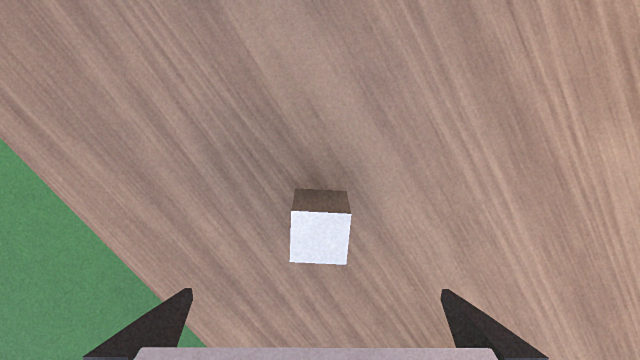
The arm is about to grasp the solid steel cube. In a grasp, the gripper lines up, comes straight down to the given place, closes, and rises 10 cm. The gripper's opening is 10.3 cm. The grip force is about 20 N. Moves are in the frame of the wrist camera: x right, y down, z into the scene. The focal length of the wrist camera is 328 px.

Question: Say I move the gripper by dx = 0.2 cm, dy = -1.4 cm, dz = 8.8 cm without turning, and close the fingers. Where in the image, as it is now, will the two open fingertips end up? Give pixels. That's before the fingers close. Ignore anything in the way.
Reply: [246, 228] and [397, 229]

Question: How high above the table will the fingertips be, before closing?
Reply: 2.7 cm

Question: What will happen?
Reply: It's held firmly, and lifts cleanly.

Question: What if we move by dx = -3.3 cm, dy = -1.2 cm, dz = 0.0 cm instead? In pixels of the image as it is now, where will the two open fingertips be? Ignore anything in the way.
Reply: [113, 263] and [362, 264]

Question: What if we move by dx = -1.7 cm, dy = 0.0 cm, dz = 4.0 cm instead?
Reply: [190, 267] and [382, 267]

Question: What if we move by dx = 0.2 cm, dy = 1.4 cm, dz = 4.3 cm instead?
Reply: [226, 290] and [415, 291]

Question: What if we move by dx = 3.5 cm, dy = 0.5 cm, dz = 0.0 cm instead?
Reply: [277, 305] and [525, 306]
